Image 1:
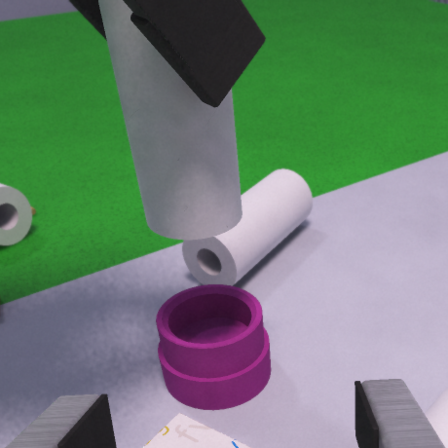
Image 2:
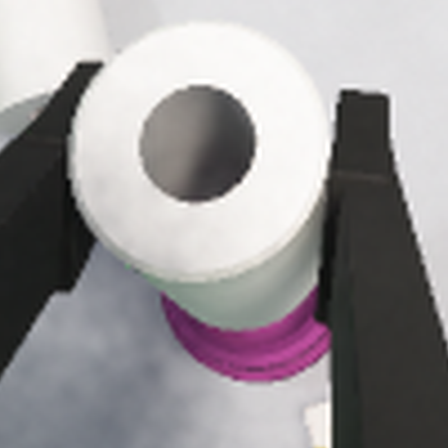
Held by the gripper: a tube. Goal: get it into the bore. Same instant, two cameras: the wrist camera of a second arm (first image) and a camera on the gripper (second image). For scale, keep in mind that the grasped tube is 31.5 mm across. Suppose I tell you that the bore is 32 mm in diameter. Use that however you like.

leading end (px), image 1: [194, 215]
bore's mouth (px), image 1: [209, 313]
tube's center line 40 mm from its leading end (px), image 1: [174, 83]
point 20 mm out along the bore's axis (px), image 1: [202, 268]
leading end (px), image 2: [241, 238]
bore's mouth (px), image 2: [253, 265]
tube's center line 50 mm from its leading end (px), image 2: [218, 188]
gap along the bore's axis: 40.0 mm
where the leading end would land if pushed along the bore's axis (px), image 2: [253, 265]
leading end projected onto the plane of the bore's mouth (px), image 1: [209, 313]
